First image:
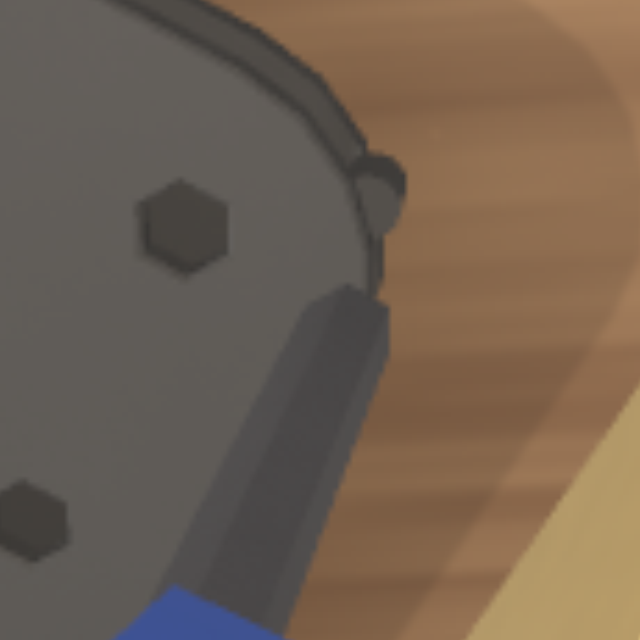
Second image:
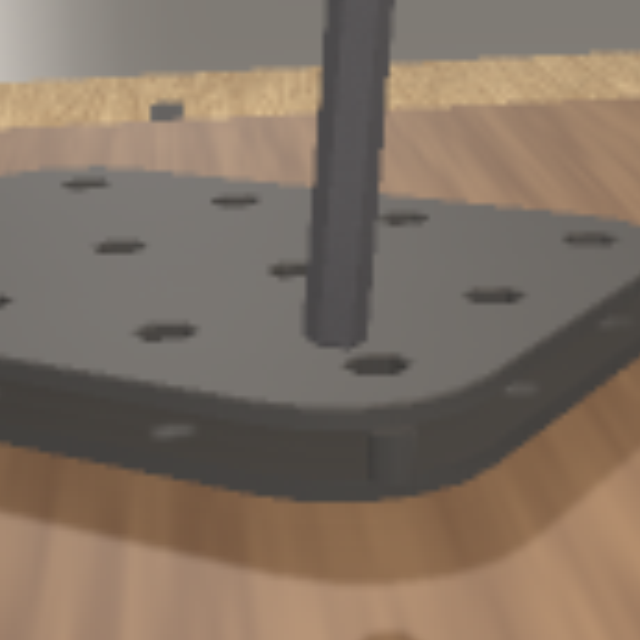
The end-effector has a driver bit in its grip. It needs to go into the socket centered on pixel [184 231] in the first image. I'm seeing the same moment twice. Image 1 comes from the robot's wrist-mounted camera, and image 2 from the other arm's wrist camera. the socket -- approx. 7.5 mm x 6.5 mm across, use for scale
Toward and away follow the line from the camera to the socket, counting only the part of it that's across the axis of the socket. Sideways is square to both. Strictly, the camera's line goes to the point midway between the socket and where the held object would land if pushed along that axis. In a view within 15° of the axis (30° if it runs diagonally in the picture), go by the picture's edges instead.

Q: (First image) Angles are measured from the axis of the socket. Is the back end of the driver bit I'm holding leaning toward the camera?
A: Yes.
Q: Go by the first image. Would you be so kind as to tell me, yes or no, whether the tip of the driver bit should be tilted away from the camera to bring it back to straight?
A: No
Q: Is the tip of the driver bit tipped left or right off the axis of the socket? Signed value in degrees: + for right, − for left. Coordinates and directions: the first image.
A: +3
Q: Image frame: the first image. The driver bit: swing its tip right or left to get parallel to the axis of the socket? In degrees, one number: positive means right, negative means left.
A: -3
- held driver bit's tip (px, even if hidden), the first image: (348, 327)
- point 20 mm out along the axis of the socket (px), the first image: (126, 340)
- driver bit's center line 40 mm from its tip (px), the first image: (248, 551)
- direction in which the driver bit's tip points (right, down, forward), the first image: [0.04, -0.41, 0.91]
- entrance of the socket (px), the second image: (377, 364)
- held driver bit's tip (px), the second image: (334, 341)
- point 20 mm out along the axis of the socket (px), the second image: (372, 191)
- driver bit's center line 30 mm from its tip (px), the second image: (355, 60)
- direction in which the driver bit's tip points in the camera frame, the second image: [-0.06, 0.98, 0.21]
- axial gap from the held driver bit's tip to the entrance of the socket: 7.0 mm
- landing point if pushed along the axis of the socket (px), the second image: (336, 404)
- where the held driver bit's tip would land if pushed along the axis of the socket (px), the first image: (359, 290)
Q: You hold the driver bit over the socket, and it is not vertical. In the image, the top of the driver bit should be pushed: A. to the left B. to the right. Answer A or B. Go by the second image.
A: A
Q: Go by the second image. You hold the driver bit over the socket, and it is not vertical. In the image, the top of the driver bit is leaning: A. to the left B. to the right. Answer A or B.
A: B
